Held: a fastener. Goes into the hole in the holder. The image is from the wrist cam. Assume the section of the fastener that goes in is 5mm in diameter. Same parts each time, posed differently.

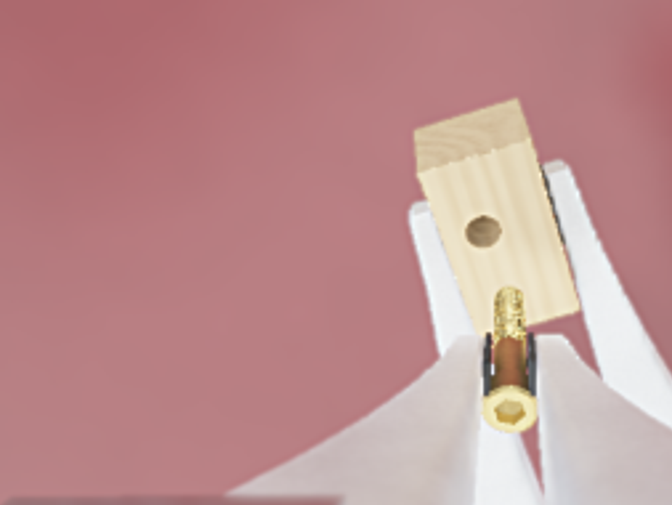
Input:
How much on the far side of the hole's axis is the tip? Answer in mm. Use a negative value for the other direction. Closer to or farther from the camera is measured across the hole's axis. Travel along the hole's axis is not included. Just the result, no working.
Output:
+0.5

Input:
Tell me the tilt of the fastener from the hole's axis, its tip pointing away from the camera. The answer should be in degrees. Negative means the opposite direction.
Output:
+2

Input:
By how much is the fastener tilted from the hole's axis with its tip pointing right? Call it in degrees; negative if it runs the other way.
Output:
+6
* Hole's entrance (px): (483, 232)
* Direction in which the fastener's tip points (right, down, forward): [0.00, -0.50, 0.87]

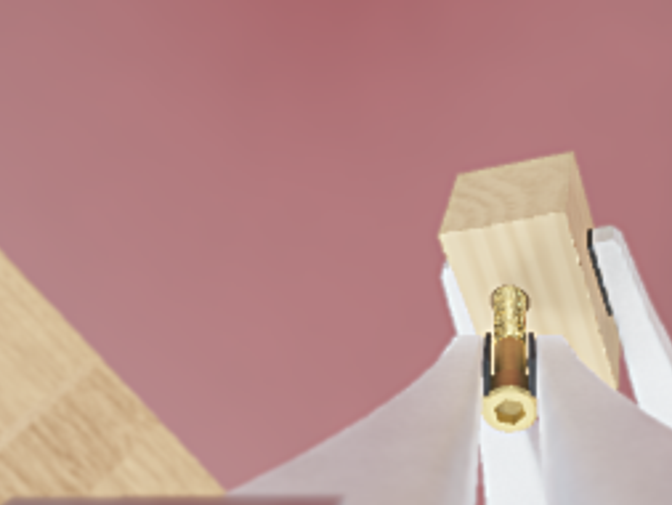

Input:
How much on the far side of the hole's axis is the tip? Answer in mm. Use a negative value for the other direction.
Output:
-1.3

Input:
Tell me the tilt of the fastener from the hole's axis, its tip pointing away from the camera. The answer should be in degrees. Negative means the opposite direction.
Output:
+6

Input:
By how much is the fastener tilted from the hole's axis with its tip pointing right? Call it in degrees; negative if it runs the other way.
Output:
-6
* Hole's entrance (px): (509, 302)
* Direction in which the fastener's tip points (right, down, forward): [0.00, -0.50, 0.87]

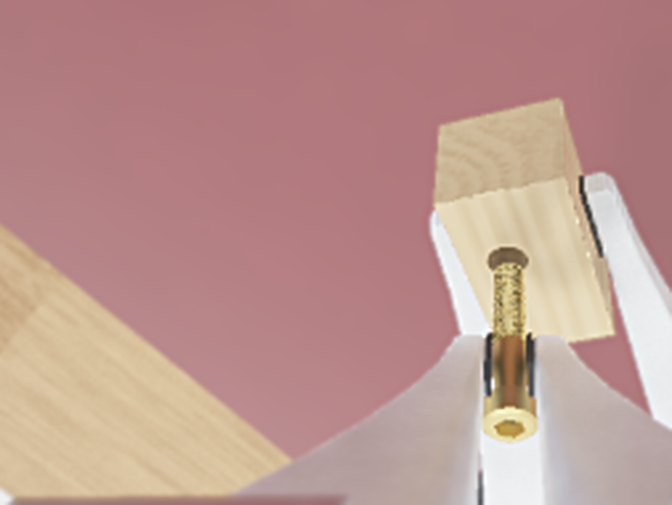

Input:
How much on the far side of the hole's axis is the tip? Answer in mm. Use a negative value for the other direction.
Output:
+0.1

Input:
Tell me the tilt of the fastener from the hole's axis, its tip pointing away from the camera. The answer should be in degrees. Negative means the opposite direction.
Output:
0

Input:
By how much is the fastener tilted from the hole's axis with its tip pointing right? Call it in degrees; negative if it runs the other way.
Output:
0
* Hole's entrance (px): (507, 261)
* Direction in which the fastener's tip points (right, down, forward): [0.00, -0.72, 0.70]

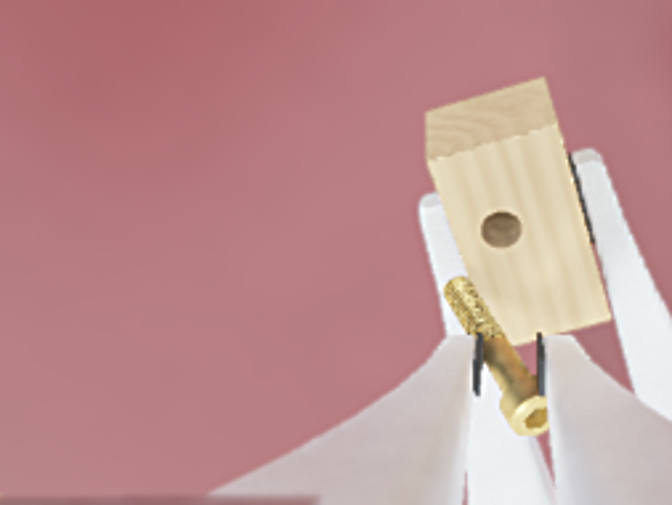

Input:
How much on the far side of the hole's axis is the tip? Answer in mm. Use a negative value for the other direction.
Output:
+7.4

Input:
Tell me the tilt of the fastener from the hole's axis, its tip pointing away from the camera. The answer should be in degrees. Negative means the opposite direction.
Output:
-10

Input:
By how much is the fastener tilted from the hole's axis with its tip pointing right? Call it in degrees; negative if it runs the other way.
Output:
-19
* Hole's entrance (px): (501, 230)
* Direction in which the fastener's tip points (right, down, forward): [-0.41, -0.60, 0.69]

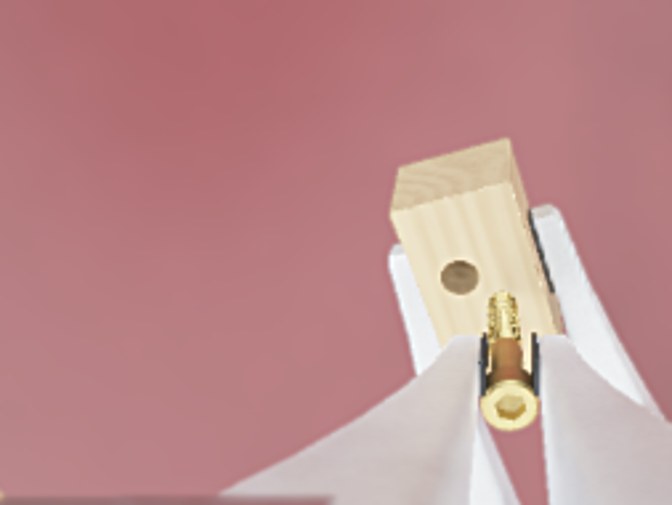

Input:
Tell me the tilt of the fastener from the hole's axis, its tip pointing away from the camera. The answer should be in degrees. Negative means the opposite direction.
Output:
+2

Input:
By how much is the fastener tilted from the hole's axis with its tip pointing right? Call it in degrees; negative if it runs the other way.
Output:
-2
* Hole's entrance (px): (460, 277)
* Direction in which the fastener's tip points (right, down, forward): [-0.04, -0.44, 0.90]

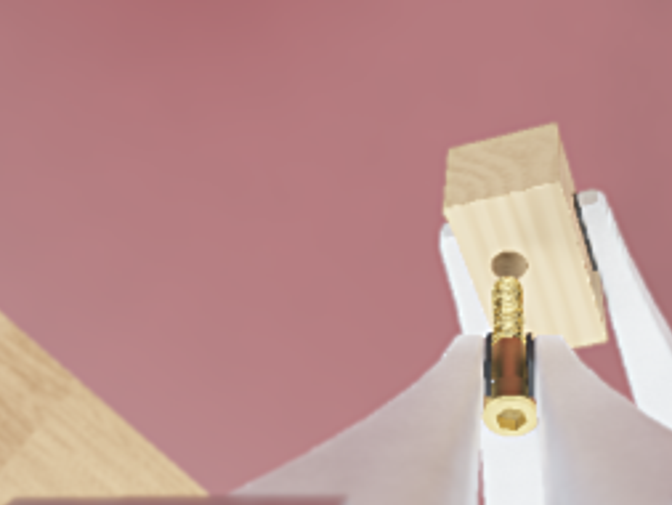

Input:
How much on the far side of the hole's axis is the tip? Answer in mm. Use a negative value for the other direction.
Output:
-7.5

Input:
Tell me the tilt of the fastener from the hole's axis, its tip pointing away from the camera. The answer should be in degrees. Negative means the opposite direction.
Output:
+2

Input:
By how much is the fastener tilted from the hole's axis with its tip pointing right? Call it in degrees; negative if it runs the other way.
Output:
-1
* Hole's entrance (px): (509, 265)
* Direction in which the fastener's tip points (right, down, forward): [-0.02, -0.59, 0.81]

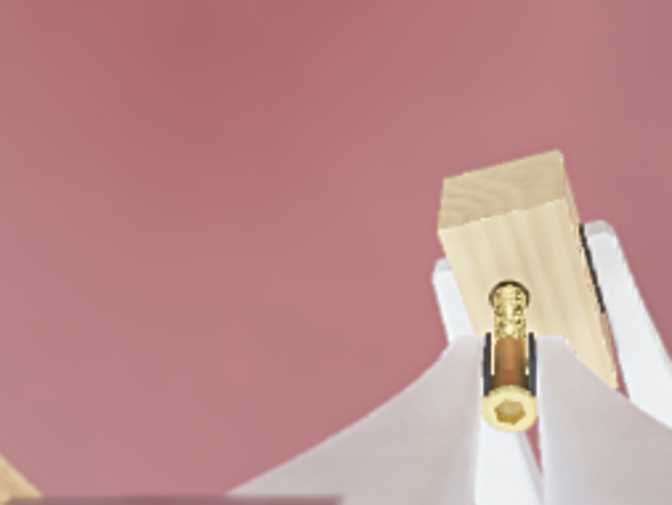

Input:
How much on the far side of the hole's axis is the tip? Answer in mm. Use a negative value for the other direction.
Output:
0.0

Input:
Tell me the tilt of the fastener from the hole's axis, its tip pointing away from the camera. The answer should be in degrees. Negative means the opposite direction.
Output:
0

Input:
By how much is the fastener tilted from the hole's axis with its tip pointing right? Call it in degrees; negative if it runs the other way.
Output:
0
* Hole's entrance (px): (509, 298)
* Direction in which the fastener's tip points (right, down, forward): [0.00, -0.50, 0.87]

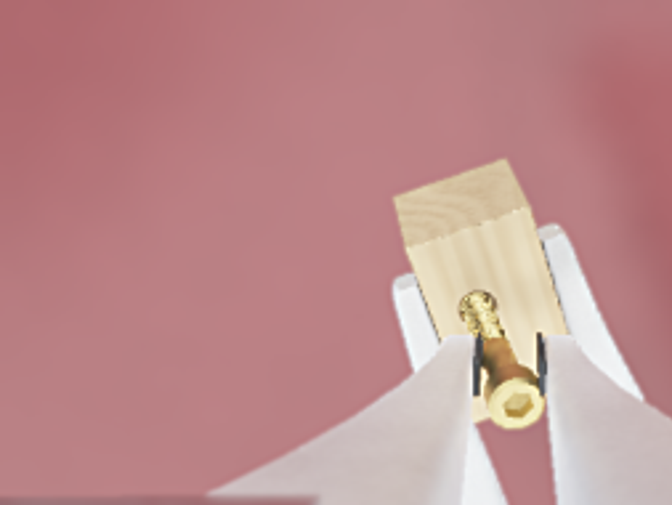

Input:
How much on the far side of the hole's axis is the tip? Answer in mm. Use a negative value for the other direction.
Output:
-1.8

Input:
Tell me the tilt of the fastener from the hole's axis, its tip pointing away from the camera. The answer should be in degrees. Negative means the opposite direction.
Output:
+3

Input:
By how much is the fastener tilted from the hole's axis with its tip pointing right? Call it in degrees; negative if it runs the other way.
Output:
-2
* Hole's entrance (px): (477, 308)
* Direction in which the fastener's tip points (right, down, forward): [-0.22, -0.42, 0.88]
